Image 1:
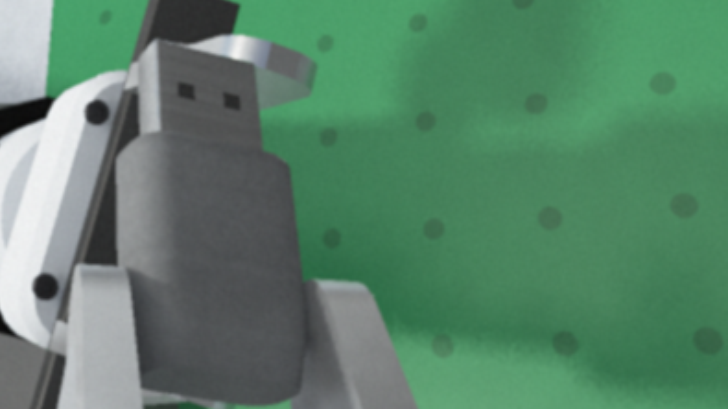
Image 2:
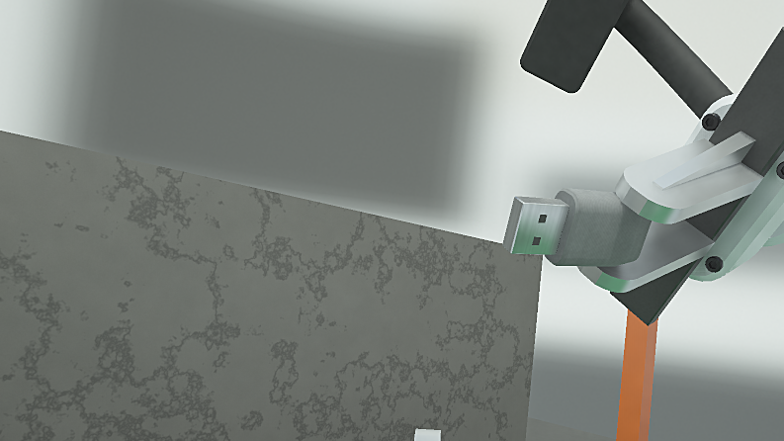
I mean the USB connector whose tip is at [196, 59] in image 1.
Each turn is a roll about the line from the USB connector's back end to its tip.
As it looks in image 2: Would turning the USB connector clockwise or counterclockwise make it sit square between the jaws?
clockwise
